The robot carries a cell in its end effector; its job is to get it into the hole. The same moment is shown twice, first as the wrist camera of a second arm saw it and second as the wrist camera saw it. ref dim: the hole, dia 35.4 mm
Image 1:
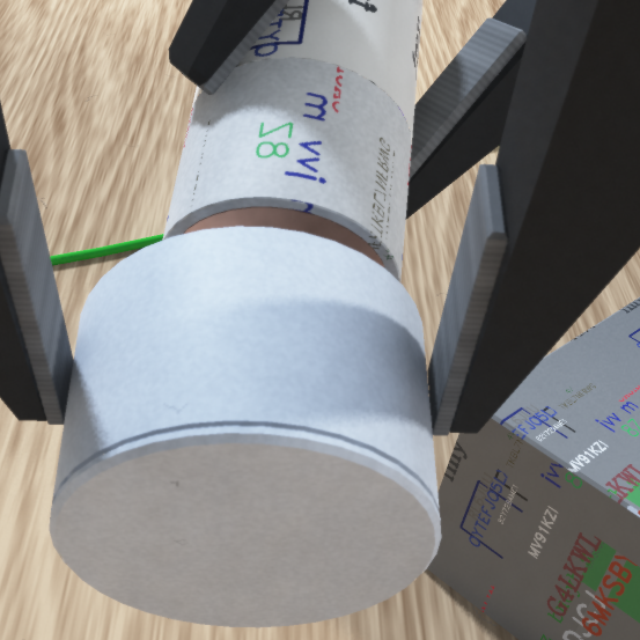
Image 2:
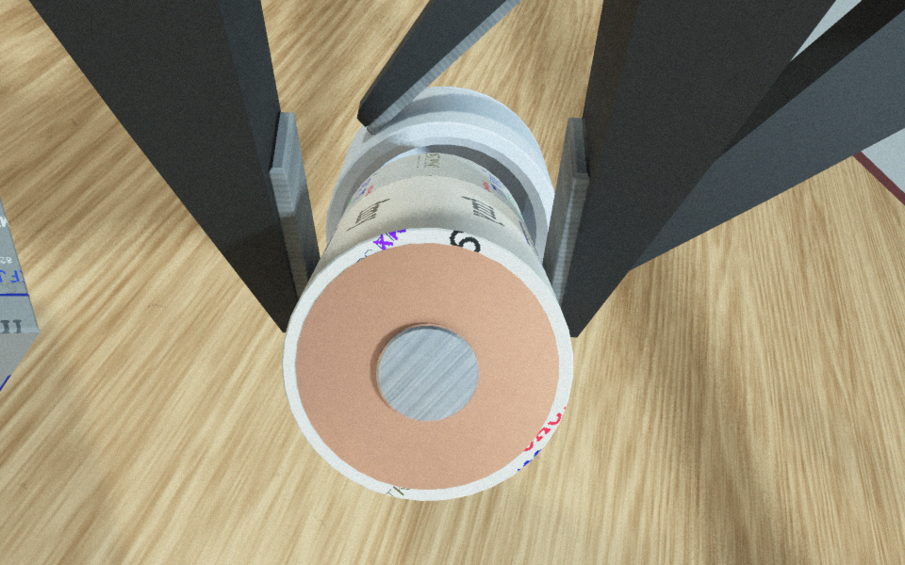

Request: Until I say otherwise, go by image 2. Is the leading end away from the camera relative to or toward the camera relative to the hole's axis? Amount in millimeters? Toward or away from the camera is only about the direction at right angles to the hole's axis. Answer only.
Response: Toward, 3 mm
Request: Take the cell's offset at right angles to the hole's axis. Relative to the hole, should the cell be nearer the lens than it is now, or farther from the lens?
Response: Farther
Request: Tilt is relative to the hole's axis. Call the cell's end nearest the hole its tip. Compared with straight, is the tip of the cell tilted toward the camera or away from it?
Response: The tip is tilted 8.9° away from the camera.
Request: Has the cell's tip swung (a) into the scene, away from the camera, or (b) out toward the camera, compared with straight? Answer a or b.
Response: a
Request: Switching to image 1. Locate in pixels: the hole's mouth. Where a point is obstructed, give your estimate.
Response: (251, 344)
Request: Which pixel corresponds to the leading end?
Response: (278, 277)
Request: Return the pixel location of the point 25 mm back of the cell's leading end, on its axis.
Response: (299, 141)
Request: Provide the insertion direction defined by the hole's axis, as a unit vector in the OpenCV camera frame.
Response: [-0.01, 0.79, -0.62]
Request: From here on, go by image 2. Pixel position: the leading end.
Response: (432, 245)
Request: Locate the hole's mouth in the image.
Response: (443, 238)
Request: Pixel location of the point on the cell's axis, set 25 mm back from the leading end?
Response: (431, 284)
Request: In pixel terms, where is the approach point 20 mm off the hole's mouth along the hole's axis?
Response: (443, 282)
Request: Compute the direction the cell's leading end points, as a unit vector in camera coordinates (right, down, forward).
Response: [-0.01, -0.27, 0.96]
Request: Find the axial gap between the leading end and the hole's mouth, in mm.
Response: 11 mm
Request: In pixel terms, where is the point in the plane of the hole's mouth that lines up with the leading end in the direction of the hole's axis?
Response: (433, 223)
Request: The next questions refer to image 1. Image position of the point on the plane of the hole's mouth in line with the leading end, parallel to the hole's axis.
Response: (278, 342)
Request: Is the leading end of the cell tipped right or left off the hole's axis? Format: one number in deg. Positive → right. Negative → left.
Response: -6.4
